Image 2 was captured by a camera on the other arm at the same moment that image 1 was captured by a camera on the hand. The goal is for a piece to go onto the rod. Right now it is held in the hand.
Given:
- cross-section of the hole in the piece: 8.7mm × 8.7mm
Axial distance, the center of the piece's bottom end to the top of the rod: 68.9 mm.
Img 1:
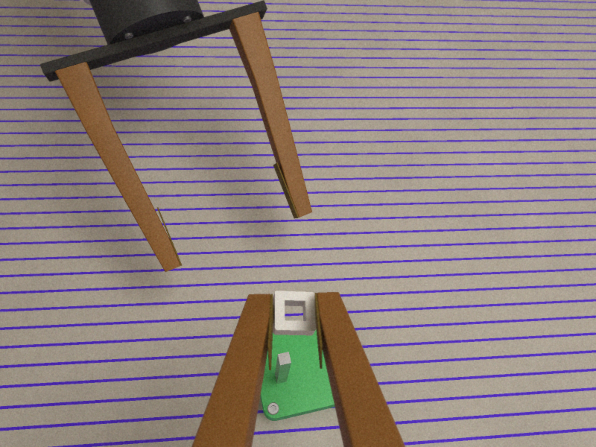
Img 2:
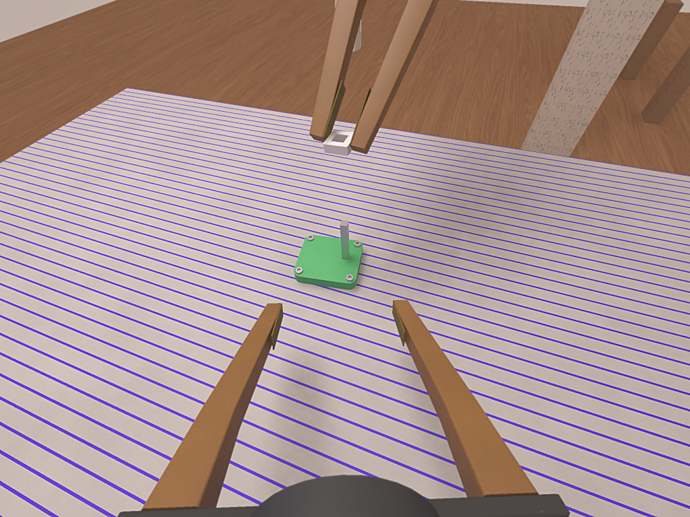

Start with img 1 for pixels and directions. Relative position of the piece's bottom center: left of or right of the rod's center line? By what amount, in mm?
0.0 mm

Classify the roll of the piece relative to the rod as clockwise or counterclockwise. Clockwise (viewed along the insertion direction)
clockwise

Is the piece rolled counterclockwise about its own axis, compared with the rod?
no
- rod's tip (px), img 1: [284, 358]
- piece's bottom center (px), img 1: [292, 315]
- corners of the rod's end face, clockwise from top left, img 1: [277, 354], [288, 351], [291, 362], [280, 365]
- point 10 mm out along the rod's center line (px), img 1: [285, 353]
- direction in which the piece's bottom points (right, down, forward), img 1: [-0.17, 0.50, 0.85]
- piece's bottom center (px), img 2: [341, 147]
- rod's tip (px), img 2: [344, 222]
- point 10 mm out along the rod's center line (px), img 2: [343, 214]
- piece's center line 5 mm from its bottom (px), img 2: [340, 140]
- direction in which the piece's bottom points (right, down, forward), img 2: [0.12, 0.63, 0.77]
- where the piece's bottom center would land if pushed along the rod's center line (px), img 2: [344, 222]
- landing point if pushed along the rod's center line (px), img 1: [284, 359]
